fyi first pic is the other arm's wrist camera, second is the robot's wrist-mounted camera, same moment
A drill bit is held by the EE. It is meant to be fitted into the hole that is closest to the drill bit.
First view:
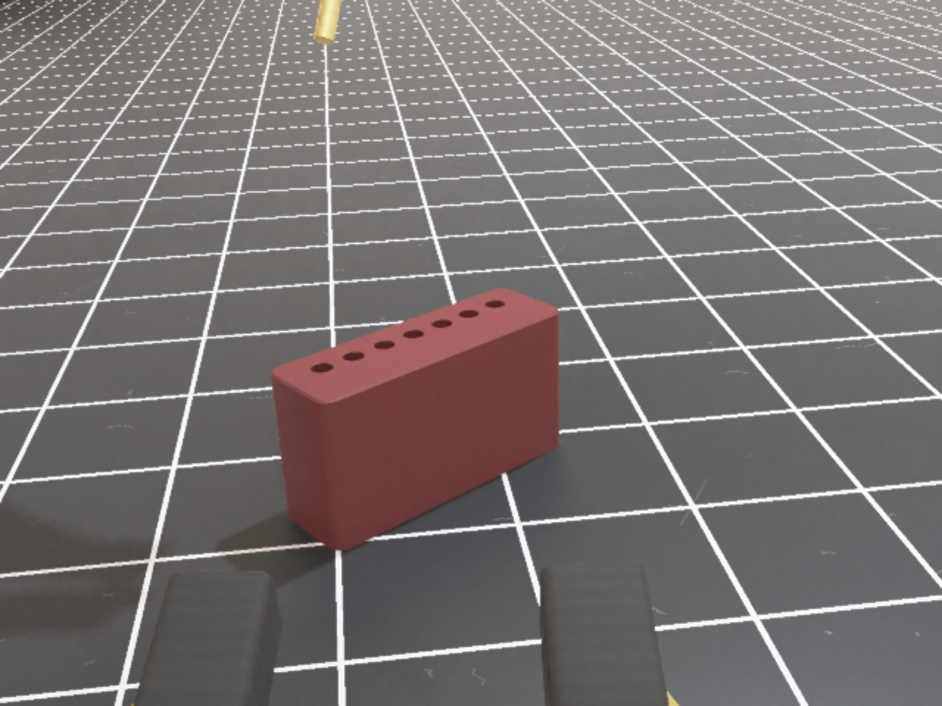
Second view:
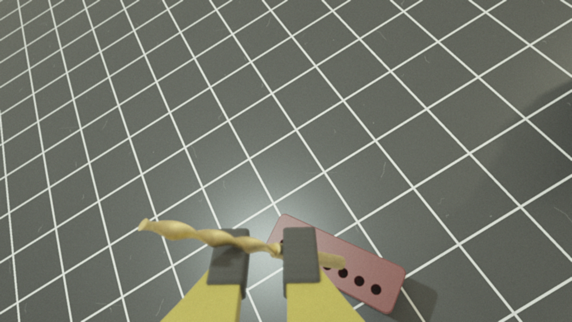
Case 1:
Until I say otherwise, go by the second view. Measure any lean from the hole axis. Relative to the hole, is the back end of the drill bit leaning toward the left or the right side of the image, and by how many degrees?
Toward the left side, 31 degrees
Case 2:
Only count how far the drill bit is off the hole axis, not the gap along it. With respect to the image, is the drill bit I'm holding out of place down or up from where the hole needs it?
down
